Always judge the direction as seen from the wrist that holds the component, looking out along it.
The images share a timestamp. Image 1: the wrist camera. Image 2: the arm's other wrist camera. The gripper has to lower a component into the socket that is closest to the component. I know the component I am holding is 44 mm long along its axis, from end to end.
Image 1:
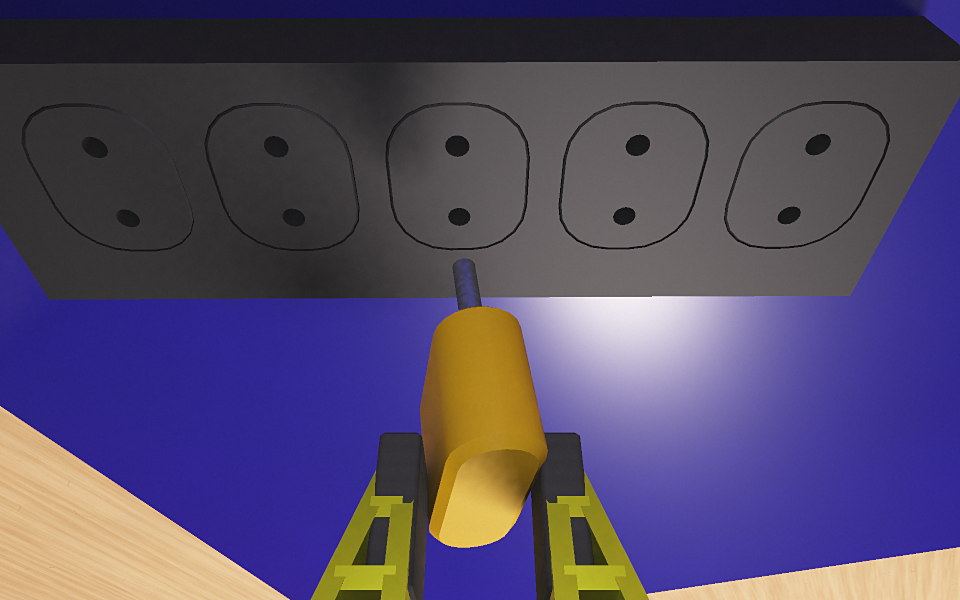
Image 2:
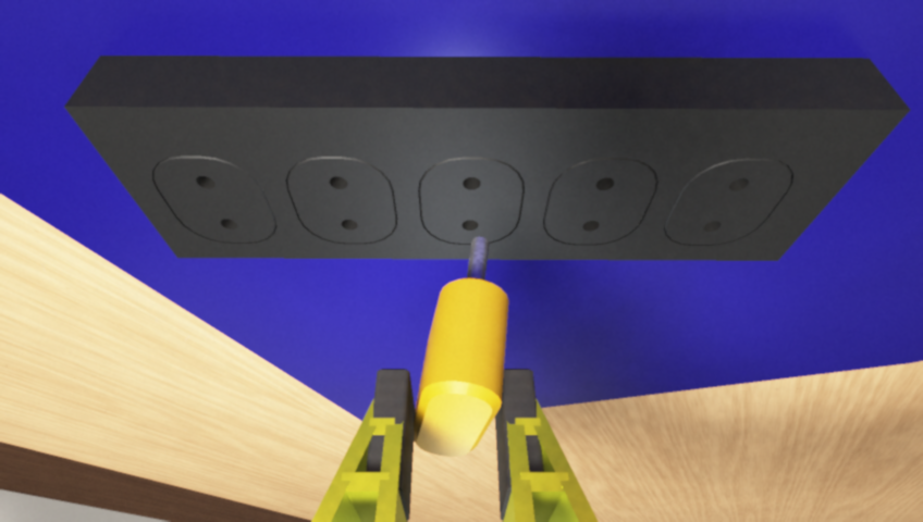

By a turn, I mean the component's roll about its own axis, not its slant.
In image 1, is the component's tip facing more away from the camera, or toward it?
Away
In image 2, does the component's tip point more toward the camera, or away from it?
Away
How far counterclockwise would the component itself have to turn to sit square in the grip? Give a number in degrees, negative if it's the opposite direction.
+9.6
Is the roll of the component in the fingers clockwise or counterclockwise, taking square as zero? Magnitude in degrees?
9.6 deg clockwise
